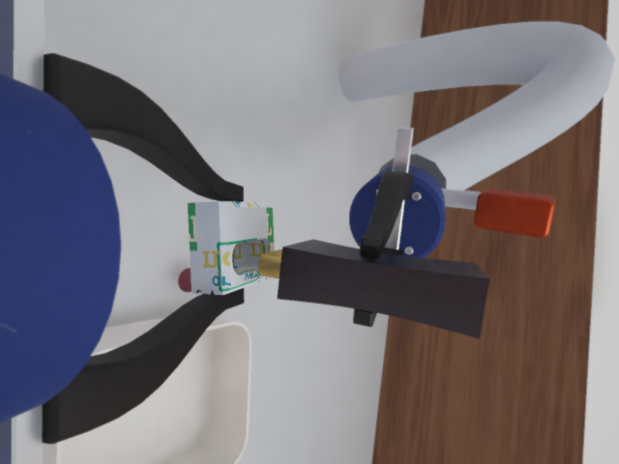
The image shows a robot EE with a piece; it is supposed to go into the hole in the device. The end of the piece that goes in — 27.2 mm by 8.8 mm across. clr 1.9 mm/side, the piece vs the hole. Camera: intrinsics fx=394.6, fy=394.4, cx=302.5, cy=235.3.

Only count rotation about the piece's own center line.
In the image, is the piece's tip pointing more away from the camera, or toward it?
away

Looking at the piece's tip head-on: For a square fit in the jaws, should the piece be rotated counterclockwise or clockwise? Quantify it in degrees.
clockwise, 12 degrees

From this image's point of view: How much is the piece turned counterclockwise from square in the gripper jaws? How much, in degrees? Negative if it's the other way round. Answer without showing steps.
-12

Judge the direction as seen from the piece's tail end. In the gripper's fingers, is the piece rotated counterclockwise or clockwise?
clockwise

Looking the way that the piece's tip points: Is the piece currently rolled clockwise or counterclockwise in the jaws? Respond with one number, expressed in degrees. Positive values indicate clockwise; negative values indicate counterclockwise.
12
